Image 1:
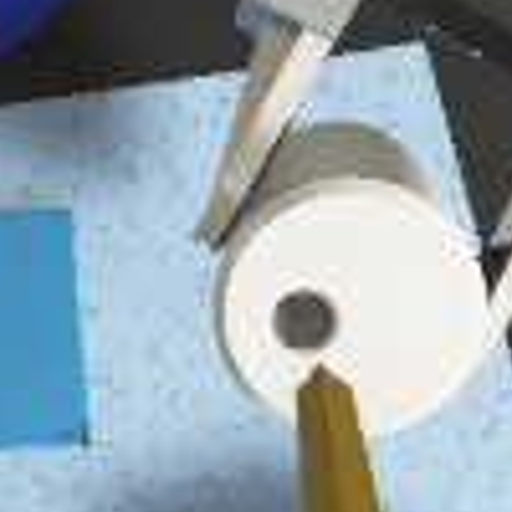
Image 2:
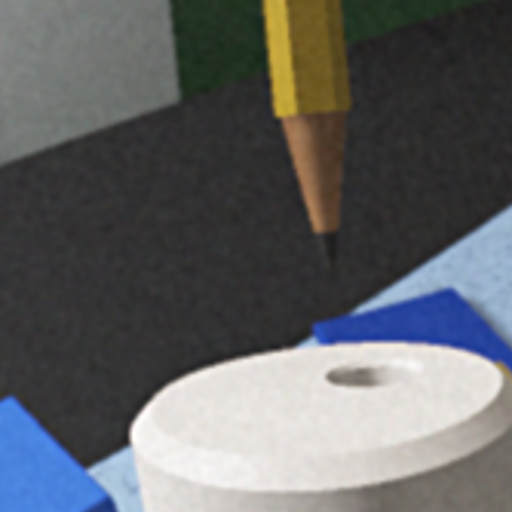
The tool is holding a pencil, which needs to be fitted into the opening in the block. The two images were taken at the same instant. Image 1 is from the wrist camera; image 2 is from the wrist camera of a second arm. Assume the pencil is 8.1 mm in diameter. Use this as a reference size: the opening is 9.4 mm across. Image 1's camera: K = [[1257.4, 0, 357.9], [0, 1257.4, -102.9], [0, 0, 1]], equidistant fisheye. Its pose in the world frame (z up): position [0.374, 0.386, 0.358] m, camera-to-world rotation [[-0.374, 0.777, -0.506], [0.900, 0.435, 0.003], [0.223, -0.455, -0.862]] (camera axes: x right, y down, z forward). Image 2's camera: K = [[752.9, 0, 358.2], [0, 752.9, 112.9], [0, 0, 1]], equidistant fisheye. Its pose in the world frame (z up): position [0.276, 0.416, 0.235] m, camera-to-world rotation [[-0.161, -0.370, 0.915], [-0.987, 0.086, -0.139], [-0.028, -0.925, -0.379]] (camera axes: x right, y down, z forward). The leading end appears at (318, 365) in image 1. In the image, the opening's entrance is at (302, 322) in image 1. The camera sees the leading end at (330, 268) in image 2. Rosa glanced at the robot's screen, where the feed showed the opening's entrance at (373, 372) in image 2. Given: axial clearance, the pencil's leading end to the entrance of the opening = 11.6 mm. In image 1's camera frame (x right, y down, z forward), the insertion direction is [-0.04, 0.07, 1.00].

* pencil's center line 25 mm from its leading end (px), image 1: (327, 422)
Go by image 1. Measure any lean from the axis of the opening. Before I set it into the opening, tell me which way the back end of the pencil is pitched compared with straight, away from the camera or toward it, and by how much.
Toward the camera by 2°
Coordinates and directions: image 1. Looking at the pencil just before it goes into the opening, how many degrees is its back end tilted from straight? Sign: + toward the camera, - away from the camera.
+2°
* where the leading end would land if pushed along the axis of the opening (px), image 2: (341, 371)
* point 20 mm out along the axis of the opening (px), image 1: (302, 362)
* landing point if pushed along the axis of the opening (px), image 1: (317, 342)
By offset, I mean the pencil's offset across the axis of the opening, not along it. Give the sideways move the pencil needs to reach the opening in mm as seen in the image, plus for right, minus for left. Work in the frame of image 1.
-2 mm
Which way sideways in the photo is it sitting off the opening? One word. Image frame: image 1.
right
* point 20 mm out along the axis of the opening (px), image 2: (355, 188)
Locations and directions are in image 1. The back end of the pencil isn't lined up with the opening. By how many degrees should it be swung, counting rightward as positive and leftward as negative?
-2°
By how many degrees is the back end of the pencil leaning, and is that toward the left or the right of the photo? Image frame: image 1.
2°, toward the right.
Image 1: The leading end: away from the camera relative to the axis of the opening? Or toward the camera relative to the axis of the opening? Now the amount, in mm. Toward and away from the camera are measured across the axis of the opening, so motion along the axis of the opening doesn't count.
3 mm away
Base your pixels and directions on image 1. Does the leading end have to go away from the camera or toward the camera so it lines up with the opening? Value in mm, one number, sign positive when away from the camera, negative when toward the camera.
-3
